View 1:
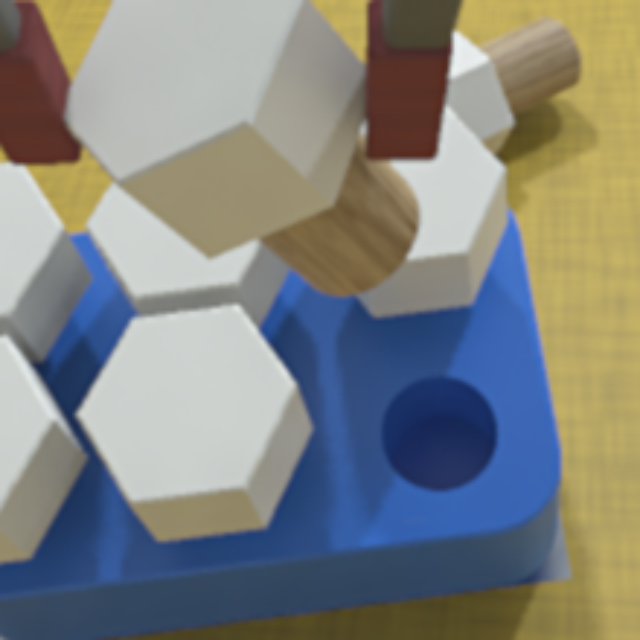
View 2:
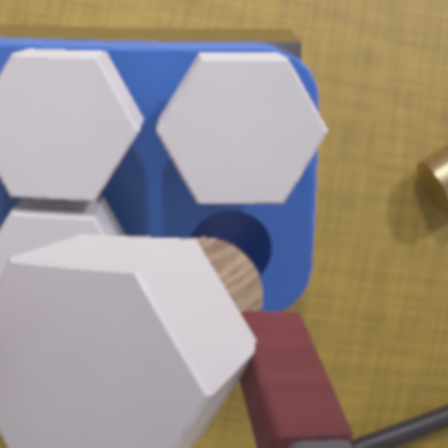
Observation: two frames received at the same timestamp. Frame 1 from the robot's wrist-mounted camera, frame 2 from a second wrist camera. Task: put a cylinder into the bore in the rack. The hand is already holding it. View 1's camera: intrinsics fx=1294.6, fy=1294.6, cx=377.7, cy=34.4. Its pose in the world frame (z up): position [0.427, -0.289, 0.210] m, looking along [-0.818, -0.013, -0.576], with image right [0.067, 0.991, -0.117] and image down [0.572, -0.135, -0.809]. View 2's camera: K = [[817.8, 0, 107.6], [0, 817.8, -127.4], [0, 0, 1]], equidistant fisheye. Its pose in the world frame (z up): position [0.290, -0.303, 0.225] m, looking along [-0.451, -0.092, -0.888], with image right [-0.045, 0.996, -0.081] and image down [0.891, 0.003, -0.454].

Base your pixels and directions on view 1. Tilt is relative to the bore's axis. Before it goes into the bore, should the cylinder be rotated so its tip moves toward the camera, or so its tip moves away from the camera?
It should be rotated so its tip moves away from the camera.
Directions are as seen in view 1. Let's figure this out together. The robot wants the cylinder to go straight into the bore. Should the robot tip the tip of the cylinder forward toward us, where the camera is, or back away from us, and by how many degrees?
Back away from us, 6 degrees.
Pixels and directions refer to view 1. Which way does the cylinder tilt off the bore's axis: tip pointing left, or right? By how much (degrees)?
right, 21°
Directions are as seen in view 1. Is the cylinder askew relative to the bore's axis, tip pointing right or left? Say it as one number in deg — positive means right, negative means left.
+21
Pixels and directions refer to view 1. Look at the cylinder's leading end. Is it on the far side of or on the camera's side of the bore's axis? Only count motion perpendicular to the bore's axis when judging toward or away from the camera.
far side
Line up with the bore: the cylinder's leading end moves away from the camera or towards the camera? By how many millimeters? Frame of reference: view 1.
towards, 10 mm
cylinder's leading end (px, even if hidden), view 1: (363, 237)
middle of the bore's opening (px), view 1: (439, 432)
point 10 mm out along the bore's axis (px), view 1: (435, 410)
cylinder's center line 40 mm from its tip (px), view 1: (206, 84)
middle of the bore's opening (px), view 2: (229, 250)
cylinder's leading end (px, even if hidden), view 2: (209, 290)
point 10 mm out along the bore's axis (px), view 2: (232, 263)
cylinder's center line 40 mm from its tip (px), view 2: (99, 363)
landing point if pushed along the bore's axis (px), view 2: (202, 213)
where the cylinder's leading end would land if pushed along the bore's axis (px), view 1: (394, 385)
